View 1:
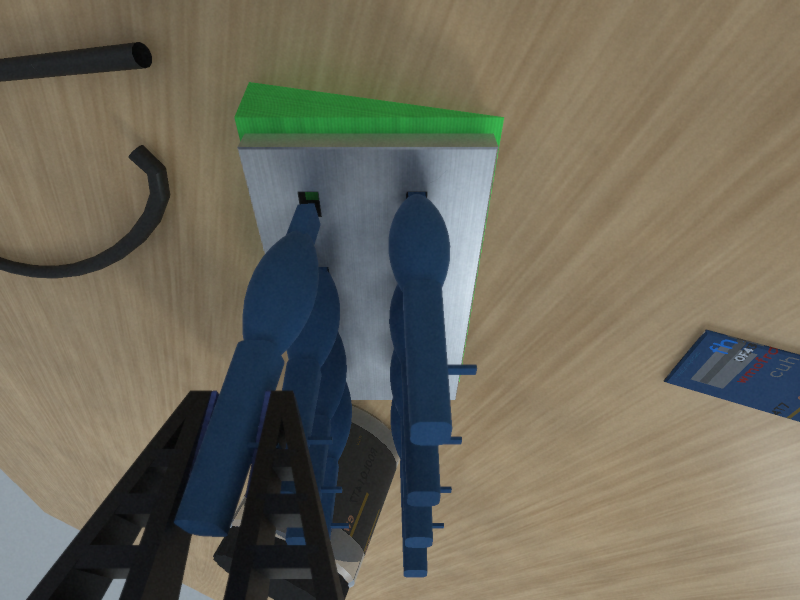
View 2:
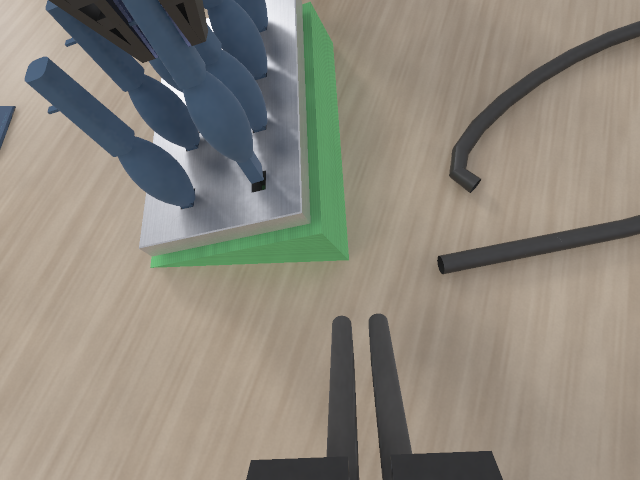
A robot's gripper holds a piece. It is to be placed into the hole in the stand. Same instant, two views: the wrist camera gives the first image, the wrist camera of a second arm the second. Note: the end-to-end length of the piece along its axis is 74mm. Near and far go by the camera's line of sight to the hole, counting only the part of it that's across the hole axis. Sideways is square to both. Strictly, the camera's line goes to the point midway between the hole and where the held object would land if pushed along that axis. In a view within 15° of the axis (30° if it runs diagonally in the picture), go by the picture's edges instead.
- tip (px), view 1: (309, 214)
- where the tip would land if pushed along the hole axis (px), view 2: (258, 177)
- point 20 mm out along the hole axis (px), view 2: (228, 147)
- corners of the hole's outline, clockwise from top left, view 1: (298, 192), (317, 192), (321, 216), (302, 216)
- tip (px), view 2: (256, 174)
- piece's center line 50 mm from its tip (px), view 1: (251, 381)
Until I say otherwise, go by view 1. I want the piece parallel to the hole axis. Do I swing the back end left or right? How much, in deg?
right, 3°
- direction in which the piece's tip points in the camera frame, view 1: [0.08, -0.72, 0.69]
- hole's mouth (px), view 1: (309, 204)
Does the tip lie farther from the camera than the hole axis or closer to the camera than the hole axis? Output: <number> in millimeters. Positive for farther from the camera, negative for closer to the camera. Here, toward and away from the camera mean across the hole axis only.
+1.7
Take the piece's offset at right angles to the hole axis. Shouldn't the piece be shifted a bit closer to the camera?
Yes
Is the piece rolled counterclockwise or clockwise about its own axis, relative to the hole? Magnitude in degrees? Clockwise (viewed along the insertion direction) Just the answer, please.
counterclockwise, 8°
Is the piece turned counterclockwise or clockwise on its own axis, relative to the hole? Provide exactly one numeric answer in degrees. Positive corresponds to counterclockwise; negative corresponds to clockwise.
+8
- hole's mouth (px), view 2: (258, 181)
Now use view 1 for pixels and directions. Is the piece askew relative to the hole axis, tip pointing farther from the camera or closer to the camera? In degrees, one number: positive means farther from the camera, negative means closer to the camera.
-4
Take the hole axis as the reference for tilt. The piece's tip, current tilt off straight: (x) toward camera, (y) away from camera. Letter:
x
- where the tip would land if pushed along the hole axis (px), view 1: (310, 210)
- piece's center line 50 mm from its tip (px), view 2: (180, 56)
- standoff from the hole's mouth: 1.6 mm
